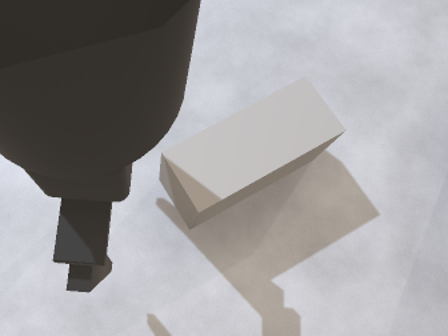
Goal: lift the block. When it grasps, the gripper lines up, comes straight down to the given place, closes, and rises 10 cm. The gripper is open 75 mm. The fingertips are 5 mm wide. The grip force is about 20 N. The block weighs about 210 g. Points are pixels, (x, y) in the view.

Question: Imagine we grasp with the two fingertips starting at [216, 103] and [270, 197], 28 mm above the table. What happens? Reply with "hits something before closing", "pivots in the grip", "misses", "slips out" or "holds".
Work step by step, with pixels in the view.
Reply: Way in: clear.
The fingers overlap it by 21 mm from their tips.
Width at the pads: 44 mm
Once gripped, the pads press on it head-on.
Weight: about 210 g
Center of mass: [244, 157], 2 mm horizontally from the middle of where it's gripped
The pads can hold that.
Answer: holds
